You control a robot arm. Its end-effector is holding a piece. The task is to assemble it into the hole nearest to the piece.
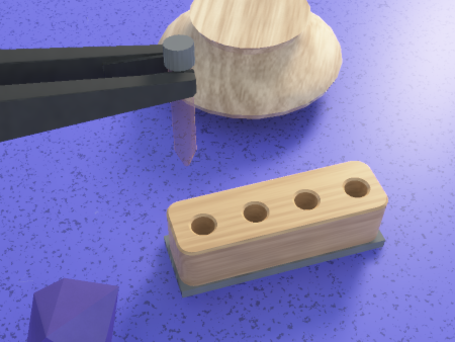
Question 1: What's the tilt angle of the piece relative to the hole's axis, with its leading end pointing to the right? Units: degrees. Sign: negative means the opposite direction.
1
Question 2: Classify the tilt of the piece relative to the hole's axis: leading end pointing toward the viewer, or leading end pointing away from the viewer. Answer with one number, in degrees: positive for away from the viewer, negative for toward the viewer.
-6
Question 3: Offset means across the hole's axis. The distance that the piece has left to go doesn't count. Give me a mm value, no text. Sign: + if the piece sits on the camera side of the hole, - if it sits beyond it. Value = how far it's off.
-6.2
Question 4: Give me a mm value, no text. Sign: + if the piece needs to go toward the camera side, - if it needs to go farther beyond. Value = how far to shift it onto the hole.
6.2
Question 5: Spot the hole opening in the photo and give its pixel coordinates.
(202, 224)
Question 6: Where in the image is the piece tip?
(186, 164)
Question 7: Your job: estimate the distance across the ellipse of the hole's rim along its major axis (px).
24 px
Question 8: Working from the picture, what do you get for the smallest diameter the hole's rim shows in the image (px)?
19 px
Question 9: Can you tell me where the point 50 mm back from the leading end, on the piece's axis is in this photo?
(180, 68)
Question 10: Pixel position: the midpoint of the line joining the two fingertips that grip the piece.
(192, 69)
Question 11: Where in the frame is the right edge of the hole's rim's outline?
(215, 223)
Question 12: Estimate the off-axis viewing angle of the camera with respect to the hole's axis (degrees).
39°
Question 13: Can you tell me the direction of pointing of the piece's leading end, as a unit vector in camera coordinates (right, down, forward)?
[0.04, 0.65, 0.76]
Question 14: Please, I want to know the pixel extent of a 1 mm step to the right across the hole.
1.9
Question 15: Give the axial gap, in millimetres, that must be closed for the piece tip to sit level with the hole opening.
37.5 mm
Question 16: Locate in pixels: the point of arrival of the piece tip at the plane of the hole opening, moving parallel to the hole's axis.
(189, 215)
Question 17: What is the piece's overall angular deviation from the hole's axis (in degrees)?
6°
